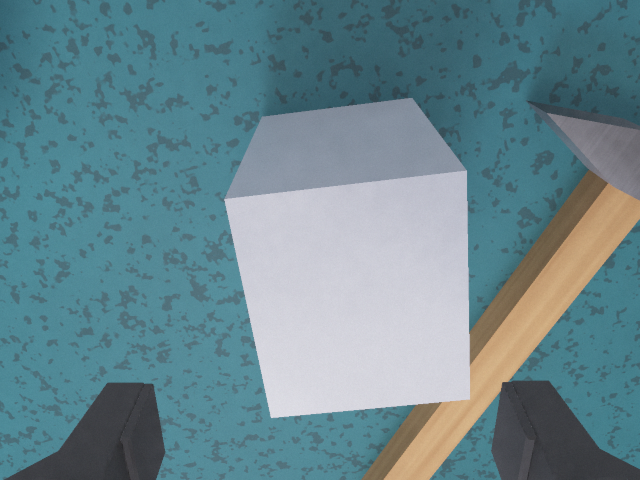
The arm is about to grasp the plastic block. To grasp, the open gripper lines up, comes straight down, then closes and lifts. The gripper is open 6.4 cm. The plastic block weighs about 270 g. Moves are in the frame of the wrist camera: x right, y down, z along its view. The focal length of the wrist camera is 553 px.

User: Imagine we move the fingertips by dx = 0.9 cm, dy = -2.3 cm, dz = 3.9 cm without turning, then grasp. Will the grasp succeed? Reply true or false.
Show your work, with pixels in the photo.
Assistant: Open fingertips: [237, 283] and [482, 281]
Their height above the table: 7.5 cm
Way in: clear.
The fingers overlap it by 0.9 cm from their tips.
Width at the pads: 5.6 cm
Once gripped, the pads press on it about 5° from head-on.
Weight: about 270 g
Center of mass: [350, 237], 0.3 cm horizontally from the middle of where it's gripped
The pads can hold that.
Answer: true

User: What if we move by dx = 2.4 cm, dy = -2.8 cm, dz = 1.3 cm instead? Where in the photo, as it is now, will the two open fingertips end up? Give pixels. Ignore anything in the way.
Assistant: [290, 267] and [590, 265]

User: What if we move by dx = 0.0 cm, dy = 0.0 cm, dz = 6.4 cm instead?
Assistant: [220, 350] and [428, 349]

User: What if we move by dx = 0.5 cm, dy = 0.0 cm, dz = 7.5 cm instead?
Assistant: [241, 344] and [437, 342]

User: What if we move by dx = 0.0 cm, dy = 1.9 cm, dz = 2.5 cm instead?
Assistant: [190, 463] and [462, 462]

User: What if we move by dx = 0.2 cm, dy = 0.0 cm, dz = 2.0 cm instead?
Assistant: [195, 390] and [478, 388]

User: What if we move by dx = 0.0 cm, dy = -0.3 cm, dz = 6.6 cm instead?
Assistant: [221, 341] and [427, 339]
